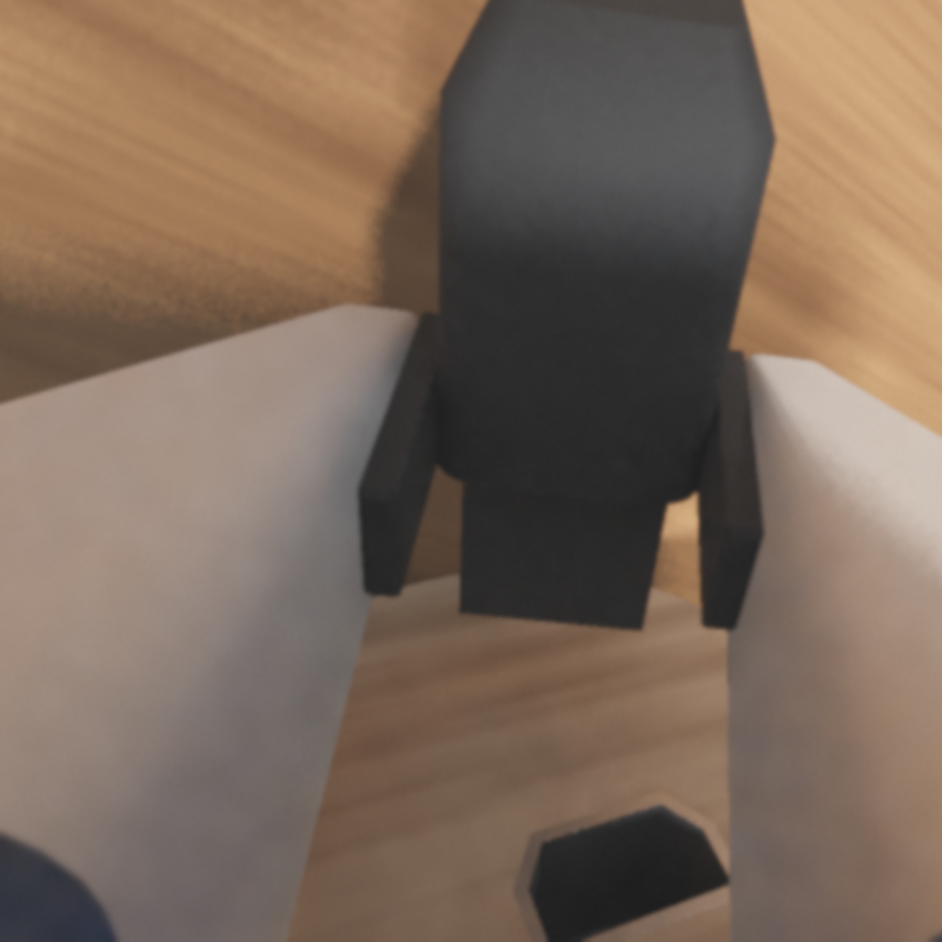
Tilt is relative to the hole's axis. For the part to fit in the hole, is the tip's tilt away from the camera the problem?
Yes
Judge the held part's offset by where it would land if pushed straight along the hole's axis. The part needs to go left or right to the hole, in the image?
Right
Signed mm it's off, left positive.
9.3 mm
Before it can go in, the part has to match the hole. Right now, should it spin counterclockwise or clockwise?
counterclockwise
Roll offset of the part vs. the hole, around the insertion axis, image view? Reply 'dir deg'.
cw 25
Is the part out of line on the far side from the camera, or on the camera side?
On the far side from the camera, 16.2 mm.
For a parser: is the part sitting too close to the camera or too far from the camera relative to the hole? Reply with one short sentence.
It is too far from the camera.
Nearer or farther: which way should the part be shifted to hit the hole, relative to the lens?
Nearer
